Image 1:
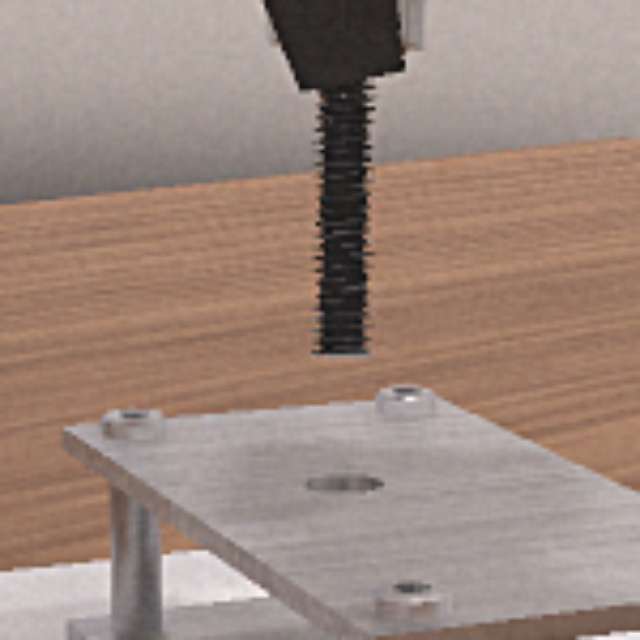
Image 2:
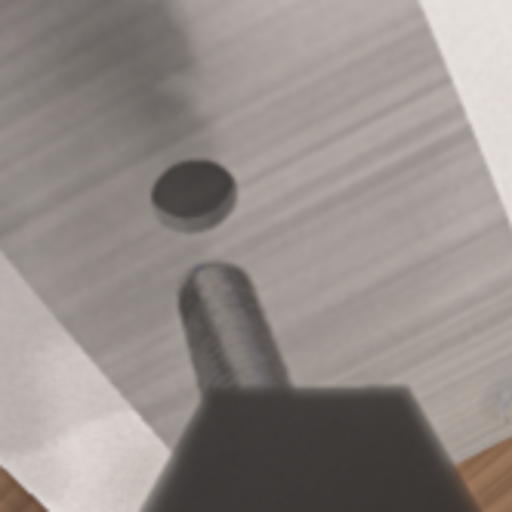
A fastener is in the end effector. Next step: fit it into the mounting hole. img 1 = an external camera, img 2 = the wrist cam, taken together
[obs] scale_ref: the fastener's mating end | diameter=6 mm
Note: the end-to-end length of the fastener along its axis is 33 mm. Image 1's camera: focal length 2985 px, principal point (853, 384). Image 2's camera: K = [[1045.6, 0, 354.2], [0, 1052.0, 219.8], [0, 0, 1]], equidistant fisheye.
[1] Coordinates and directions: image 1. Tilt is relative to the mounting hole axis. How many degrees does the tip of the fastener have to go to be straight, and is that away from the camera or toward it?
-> 9°, away from the camera
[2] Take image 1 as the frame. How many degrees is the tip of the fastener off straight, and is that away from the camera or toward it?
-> 9°, toward the camera
